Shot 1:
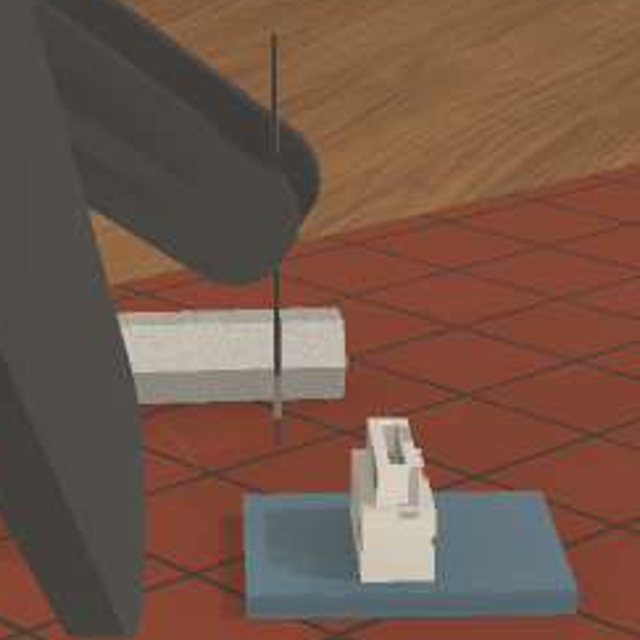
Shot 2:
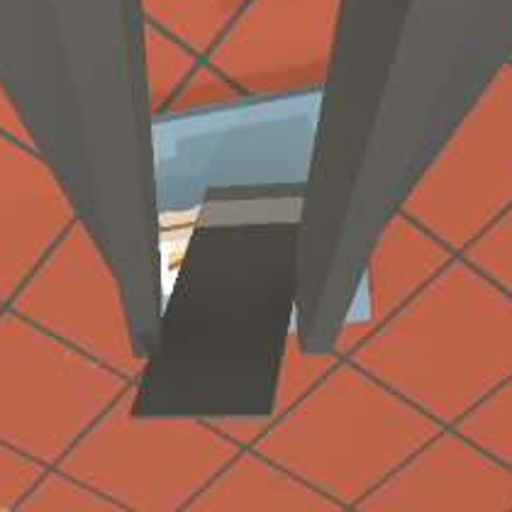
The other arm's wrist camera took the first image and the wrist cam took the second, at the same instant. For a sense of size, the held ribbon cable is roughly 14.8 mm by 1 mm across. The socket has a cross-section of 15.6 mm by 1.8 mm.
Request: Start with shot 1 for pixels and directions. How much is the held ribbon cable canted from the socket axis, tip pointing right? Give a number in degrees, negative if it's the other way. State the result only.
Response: -0.2
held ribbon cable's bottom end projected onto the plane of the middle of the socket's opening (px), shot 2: [260, 181]
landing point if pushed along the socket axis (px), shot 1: [278, 428]
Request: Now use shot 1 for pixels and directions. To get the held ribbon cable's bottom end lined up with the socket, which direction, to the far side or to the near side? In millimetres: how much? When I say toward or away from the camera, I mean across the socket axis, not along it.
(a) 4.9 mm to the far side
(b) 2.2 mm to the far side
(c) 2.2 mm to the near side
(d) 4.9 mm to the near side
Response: d
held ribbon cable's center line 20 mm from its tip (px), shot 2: [238, 270]
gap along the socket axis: 1.7 mm
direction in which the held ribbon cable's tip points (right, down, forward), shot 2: [0.20, -0.66, 0.73]
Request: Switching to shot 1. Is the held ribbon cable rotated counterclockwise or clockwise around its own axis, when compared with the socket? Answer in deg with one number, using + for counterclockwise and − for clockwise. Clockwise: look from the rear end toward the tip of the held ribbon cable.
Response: -1.8
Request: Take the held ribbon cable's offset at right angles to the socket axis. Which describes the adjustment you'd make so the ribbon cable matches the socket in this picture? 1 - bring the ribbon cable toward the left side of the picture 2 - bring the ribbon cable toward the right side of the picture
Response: 2
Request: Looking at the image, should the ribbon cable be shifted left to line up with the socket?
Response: No
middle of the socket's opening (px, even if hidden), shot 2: [236, 275]
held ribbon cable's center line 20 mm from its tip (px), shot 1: [276, 273]
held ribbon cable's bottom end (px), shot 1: [278, 416]
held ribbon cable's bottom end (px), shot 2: [261, 187]
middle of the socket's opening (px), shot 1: [392, 442]
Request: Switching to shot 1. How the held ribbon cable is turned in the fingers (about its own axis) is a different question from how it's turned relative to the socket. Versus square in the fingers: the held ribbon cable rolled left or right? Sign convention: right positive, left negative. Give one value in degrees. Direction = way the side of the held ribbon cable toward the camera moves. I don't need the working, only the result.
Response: 8.3
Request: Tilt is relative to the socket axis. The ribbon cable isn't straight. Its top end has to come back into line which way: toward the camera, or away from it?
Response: away
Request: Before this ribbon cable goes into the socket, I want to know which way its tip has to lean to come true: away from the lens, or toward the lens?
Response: Toward the lens
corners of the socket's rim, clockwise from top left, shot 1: [381, 422], [395, 422], [404, 463], [390, 463]
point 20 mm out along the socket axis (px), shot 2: [244, 358]
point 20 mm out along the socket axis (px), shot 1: [394, 285]
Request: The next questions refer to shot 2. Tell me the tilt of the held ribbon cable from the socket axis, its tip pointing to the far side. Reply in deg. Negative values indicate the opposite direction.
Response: -0.2
